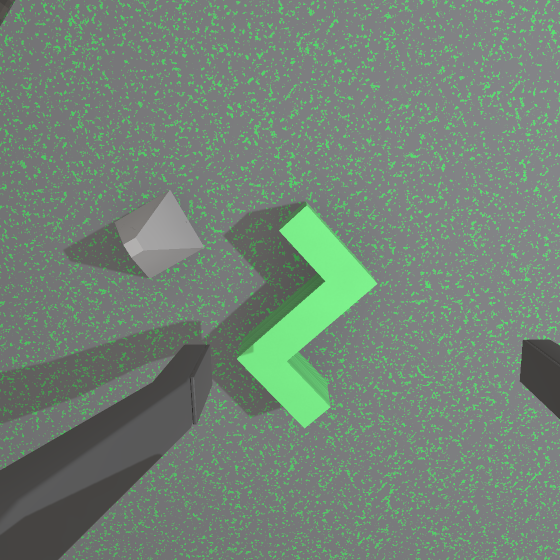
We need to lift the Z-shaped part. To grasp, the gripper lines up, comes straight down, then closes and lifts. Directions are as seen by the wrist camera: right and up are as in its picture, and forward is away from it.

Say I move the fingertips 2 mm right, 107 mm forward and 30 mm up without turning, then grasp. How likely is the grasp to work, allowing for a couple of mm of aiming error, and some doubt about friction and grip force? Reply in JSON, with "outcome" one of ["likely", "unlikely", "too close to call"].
{"outcome": "likely"}

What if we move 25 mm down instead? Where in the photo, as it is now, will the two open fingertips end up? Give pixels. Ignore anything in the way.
[211, 447] and [520, 445]

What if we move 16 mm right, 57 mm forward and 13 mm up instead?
[269, 311] and [494, 307]
